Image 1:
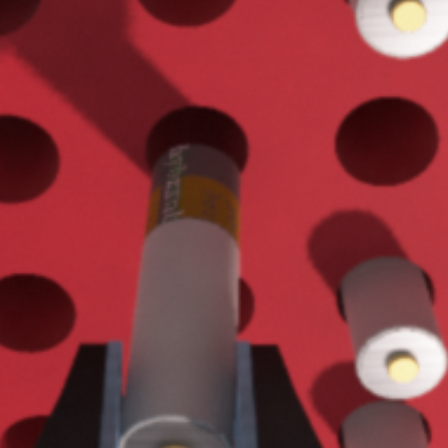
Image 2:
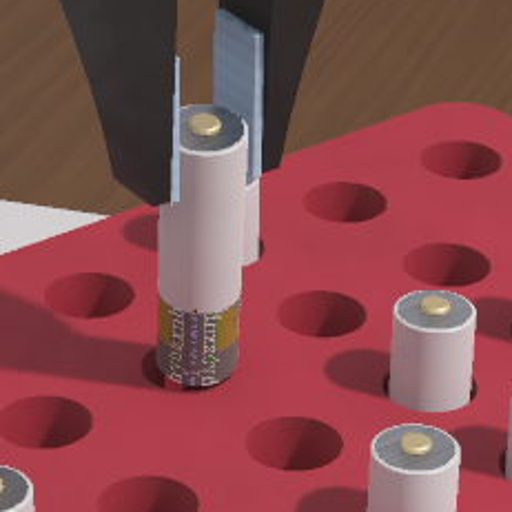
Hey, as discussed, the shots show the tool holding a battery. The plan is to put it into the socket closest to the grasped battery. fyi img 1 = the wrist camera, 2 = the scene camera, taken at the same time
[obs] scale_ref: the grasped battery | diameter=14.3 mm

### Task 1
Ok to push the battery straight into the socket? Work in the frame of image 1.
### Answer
Not yet. Swing the battery's rear end 4° to the right and 8° nearer to the camera, pivoting on its tip. Shift the battery 3.2 mm nearer to the camera. Then push it straight in.
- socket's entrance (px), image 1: [196, 151]
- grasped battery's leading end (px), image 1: [196, 178]
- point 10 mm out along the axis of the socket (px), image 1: [197, 186]
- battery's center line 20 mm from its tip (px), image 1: [189, 272]
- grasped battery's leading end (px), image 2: [196, 360]
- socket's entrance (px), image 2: [187, 366]
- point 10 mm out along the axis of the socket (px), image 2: [187, 317]
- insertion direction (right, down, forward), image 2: [-0.02, 0.82, 0.57]
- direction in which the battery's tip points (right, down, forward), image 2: [-0.04, 0.73, 0.68]
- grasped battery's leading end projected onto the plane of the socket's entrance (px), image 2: [196, 374]
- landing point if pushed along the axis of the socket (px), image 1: [196, 168]
